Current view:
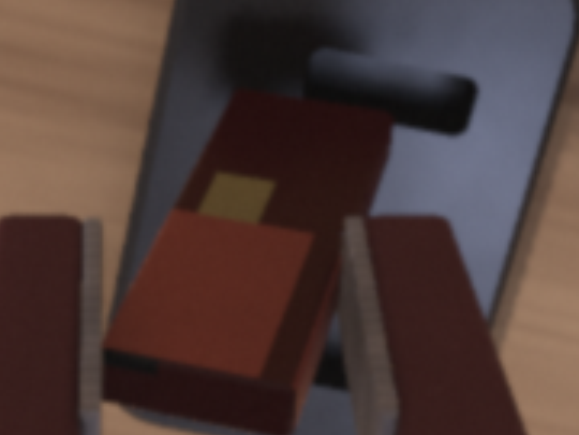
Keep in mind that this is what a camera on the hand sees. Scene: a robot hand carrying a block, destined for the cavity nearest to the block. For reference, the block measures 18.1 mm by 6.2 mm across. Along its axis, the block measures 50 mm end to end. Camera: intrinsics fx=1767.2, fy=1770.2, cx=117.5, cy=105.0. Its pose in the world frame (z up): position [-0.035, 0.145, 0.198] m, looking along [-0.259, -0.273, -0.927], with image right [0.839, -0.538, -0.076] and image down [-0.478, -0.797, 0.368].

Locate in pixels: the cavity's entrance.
[390, 93]
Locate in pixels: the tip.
[311, 122]
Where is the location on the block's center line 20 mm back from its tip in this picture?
[270, 217]
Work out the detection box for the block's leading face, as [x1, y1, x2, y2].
[235, 89, 390, 155]
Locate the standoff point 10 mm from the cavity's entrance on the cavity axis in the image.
[396, 126]
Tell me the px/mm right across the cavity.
8.9
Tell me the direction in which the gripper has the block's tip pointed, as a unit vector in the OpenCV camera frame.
[0.30, -0.47, 0.83]
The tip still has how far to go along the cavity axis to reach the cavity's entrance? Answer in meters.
0.007 m
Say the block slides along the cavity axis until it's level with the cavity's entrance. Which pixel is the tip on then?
[310, 98]
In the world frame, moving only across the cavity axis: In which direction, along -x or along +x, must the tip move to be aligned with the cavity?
+x
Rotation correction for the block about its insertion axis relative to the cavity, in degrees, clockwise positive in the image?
+8
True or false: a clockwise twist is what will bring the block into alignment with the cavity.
True
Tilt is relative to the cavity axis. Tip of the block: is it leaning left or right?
Right.
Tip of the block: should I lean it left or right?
Left.
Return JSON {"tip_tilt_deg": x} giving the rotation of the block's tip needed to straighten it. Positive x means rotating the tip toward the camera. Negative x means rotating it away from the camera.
{"tip_tilt_deg": -5}
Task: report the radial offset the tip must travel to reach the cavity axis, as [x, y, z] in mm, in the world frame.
[8.1, -4.1, 0.0]
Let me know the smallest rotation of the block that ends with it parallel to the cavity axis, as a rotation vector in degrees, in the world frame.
[1, 15, 0]
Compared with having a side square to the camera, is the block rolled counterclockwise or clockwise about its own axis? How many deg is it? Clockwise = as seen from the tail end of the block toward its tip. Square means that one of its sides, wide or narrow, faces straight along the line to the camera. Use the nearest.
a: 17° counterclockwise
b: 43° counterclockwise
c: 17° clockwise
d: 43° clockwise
a
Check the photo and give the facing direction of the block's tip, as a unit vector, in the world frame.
[0.26, -0.01, -0.97]
